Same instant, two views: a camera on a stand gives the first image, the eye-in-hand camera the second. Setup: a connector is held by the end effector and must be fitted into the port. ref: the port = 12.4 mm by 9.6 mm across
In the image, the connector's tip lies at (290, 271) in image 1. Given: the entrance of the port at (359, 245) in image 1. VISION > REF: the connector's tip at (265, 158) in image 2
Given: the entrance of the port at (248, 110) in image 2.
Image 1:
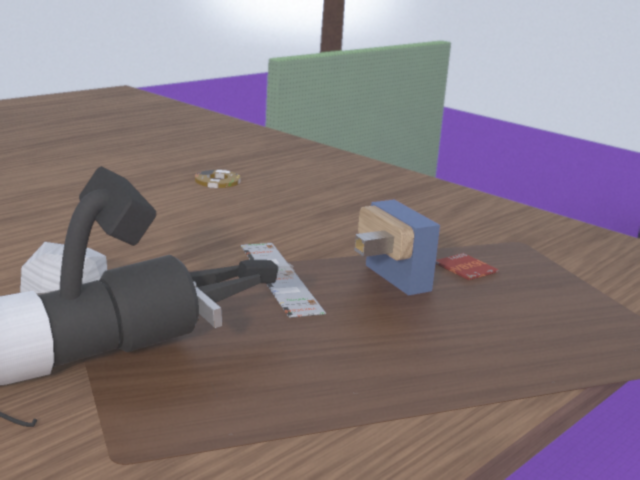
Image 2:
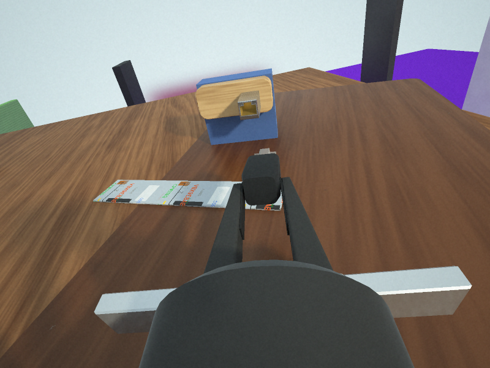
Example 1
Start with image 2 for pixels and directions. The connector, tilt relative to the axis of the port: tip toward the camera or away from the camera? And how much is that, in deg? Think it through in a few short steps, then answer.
Tip at (265, 158)
30 mm back along its center line: (262, 180)
If it were straight, that would be at (263, 189)
The difference has a component of 8.3 px toward the camera
At about 1.88 px/mm, that's 8.3 / 1.88 = 4.4 mm
Its back end leans asin(4.4 / 30) = 8° that way, so its tip points away from the camera
Answer: away, 8°
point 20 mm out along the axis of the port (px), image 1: (338, 248)
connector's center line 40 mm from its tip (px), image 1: (242, 271)
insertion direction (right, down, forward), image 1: [0.87, -0.12, 0.47]
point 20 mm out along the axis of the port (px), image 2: (245, 119)
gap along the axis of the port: 69.6 mm
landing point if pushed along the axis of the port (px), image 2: (269, 115)
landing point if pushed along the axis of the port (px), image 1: (369, 259)
